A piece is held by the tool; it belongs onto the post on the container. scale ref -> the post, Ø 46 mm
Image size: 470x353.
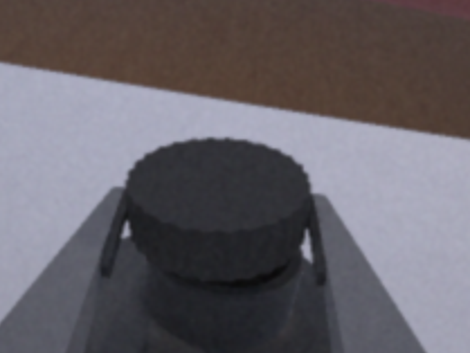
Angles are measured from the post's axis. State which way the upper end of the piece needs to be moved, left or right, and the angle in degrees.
Right, 7 degrees
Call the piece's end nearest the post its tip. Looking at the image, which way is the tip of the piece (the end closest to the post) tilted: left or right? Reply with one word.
right
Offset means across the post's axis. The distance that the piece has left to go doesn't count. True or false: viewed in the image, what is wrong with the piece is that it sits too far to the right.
False
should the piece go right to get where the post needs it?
yes
